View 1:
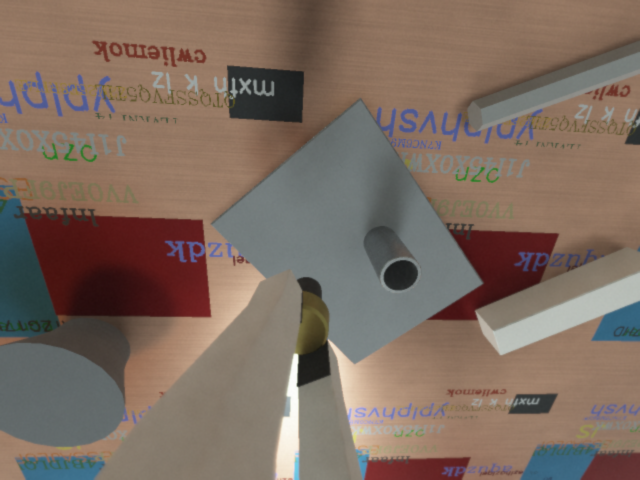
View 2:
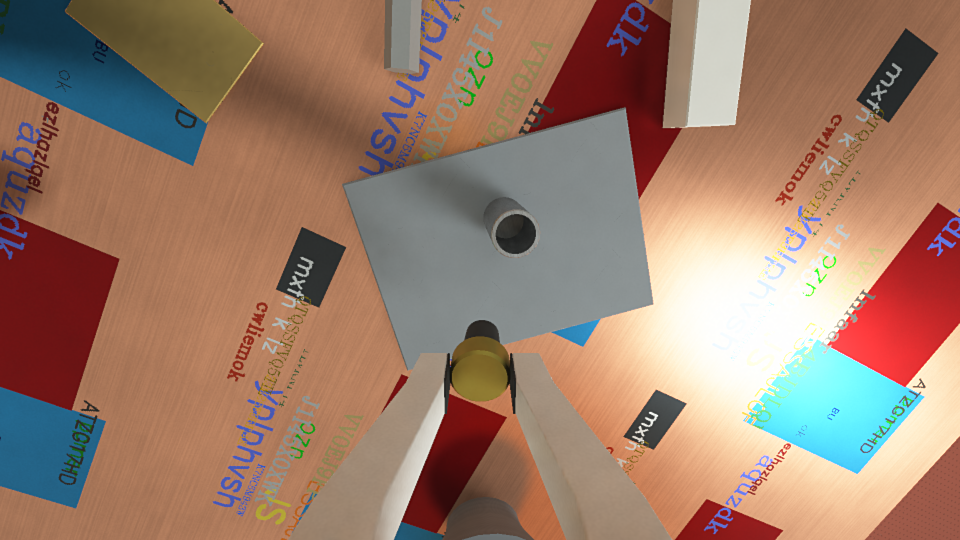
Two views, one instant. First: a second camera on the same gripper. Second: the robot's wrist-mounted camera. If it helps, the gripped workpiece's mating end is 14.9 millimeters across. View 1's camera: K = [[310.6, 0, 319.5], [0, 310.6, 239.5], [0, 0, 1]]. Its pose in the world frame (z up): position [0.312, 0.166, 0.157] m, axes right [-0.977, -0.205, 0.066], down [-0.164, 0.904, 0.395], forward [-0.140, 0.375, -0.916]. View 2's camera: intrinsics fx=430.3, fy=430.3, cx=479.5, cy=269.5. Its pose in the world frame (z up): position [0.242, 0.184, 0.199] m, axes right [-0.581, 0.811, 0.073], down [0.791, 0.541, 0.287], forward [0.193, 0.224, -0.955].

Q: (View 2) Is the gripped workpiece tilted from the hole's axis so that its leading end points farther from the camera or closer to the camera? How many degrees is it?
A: Closer, 3°
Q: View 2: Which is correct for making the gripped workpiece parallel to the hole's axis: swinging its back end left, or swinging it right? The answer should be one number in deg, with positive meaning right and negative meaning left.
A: 8
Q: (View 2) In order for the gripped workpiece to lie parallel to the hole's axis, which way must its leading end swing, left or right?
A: Left
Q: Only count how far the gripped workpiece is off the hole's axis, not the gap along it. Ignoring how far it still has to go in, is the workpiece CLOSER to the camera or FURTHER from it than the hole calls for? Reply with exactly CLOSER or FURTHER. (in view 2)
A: FURTHER
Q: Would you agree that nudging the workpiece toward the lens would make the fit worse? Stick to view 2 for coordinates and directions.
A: No
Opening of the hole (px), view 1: x=400, y=275
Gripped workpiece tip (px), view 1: x=306, y=290
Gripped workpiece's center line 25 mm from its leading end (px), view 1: x=299, y=324
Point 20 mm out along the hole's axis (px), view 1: x=416, y=301
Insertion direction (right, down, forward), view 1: [-0.07, -0.40, 0.92]
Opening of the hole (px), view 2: x=515, y=234
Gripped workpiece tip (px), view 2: x=482, y=334
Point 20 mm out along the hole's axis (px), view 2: x=525, y=246
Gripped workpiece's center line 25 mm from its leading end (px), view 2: x=480, y=371
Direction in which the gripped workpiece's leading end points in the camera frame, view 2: [0.04, -0.37, 0.93]
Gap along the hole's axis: 3 mm
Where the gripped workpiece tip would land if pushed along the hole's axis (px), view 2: x=481, y=331
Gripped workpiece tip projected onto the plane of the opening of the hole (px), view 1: x=306, y=287
